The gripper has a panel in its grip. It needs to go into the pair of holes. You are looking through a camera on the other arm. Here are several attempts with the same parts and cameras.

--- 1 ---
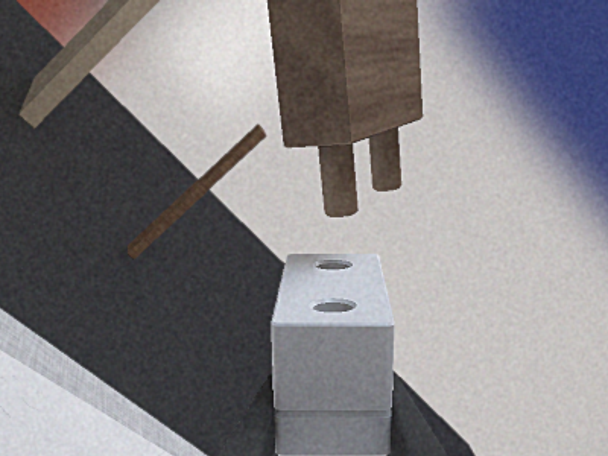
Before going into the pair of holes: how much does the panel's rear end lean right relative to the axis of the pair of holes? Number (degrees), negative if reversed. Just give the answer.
-5
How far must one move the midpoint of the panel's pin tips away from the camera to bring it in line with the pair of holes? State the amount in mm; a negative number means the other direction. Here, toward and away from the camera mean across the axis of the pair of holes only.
-24.0
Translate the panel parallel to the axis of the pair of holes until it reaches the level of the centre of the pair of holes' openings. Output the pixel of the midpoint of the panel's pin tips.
(365, 251)
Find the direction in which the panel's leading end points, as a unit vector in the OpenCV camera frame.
[0.09, 0.93, 0.37]
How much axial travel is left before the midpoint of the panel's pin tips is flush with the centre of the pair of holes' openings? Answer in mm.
10.5 mm

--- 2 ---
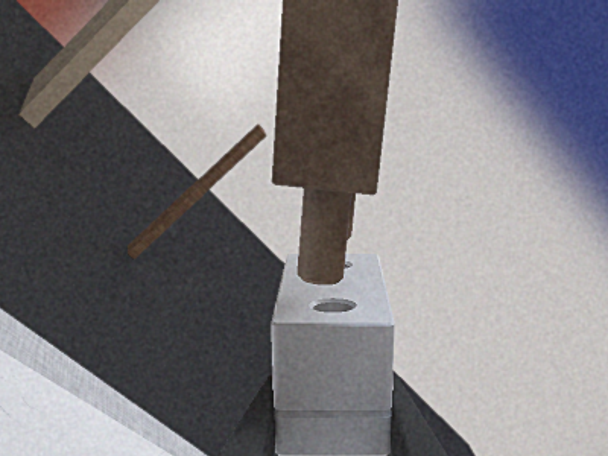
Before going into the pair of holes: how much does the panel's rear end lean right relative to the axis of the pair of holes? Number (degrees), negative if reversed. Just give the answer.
5
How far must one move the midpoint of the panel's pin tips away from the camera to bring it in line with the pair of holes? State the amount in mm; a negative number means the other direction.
17.1
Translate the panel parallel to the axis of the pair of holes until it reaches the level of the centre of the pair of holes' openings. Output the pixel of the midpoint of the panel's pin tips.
(327, 312)
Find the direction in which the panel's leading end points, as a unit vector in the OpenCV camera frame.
[-0.09, 0.92, 0.38]
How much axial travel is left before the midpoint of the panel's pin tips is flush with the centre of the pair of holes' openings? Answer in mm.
9.0 mm
